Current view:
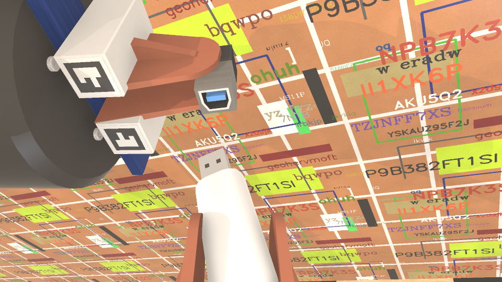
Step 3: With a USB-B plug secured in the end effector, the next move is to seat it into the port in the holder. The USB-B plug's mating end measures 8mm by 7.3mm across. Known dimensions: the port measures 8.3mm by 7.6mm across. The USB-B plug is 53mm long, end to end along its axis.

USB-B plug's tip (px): (215, 161)
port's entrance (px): (216, 99)
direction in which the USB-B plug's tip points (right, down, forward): [-0.21, -0.51, 0.83]
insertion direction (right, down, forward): [-0.02, -0.74, 0.67]
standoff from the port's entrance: 23.5 mm
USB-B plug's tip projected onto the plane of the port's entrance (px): (217, 107)
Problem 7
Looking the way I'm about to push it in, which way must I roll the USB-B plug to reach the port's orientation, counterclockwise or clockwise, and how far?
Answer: Clockwise, 10°.
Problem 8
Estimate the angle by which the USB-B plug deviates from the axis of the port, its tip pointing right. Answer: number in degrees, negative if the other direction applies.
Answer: -9
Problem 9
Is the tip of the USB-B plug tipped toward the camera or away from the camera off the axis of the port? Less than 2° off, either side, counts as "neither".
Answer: away
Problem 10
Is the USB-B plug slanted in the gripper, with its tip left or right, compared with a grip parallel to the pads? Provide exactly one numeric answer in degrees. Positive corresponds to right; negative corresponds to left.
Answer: -10
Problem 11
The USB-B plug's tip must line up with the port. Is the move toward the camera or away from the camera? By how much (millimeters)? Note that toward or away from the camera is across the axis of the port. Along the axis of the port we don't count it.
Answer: 3.5 mm toward
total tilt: 20°
